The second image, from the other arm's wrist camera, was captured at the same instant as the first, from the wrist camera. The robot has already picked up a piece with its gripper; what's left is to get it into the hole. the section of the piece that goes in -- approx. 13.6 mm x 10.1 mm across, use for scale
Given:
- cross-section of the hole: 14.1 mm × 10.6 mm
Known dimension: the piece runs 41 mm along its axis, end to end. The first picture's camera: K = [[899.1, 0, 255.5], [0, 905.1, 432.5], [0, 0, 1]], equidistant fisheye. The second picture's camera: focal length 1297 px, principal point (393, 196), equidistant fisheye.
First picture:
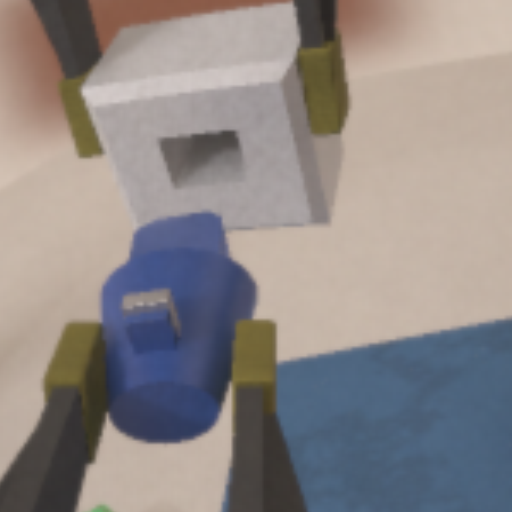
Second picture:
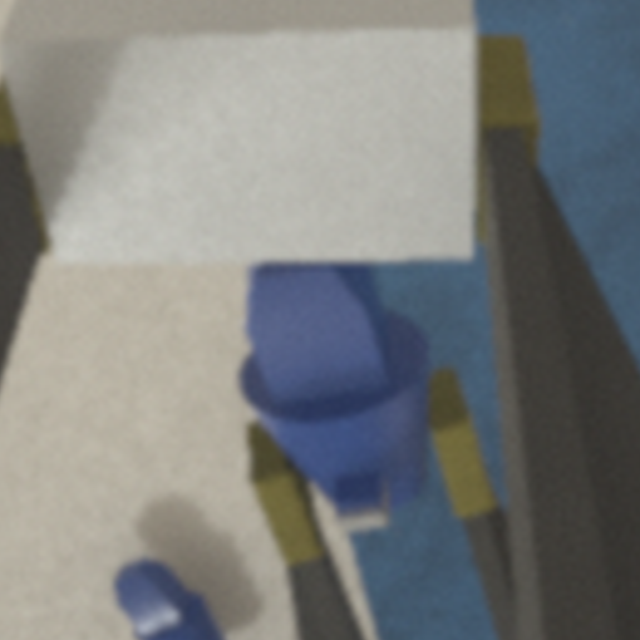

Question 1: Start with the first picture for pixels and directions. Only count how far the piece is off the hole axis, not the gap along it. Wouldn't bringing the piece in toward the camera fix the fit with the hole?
Yes
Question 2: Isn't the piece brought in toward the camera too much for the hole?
No
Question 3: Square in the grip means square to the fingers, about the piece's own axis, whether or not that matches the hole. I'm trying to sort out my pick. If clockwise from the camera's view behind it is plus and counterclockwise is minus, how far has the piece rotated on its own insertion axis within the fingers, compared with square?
-9°
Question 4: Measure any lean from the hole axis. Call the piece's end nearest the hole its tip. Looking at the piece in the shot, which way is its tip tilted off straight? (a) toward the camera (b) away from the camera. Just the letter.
b
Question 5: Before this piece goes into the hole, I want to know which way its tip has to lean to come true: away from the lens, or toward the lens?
Toward the lens
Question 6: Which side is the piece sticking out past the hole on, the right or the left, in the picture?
right
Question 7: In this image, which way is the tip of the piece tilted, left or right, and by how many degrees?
Left, 7 degrees
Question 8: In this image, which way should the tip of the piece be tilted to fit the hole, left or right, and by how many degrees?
Right, 7 degrees
